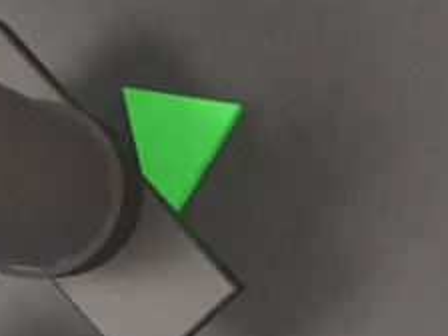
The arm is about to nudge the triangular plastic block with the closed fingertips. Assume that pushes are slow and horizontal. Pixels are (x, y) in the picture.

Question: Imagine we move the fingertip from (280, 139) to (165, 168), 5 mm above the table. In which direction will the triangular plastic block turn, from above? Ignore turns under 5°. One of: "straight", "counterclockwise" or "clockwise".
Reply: clockwise

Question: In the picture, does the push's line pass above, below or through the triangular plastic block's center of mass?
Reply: Below it

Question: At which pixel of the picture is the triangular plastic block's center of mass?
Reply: (175, 144)
